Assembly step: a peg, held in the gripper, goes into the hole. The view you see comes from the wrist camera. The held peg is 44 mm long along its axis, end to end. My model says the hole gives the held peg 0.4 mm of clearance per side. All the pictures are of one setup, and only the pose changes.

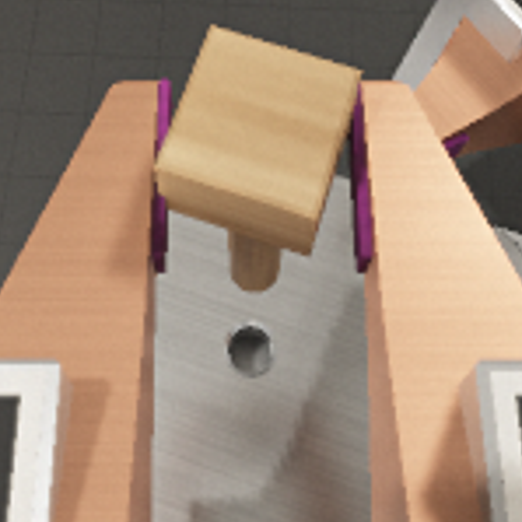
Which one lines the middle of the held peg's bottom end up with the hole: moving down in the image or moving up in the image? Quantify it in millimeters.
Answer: Up, 0.1 mm

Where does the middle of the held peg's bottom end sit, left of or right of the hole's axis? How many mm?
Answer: 0.0 mm

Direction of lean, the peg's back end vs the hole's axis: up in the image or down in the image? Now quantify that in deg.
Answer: 0 degrees

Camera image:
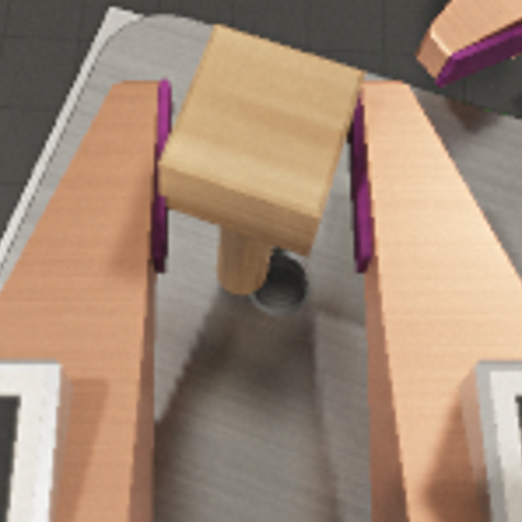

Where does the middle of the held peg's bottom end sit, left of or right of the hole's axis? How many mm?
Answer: Left, 4.7 mm

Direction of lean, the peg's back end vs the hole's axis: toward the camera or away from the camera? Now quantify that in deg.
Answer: Away, 1 degree

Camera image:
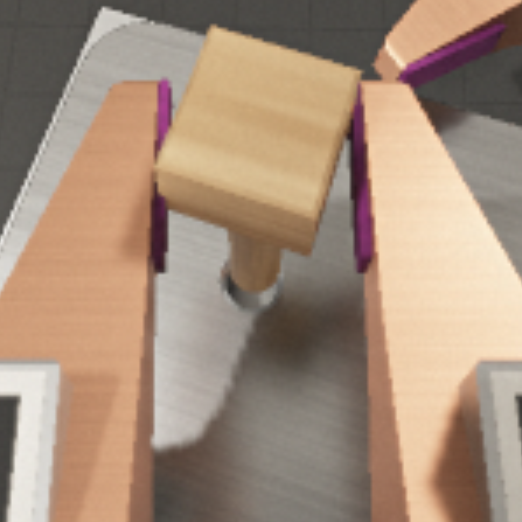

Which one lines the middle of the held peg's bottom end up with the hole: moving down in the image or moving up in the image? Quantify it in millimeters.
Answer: Up, 0.9 mm

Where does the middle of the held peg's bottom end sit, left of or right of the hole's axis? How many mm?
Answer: Right, 0.9 mm

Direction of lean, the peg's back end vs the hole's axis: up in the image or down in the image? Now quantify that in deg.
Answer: Up, 4 degrees
